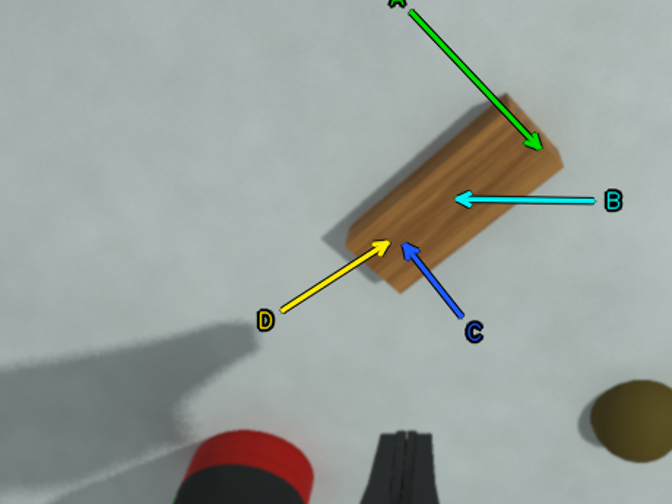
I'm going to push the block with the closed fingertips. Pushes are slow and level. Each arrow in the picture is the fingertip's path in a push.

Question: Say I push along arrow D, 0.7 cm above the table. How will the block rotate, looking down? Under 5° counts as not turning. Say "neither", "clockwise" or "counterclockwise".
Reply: neither
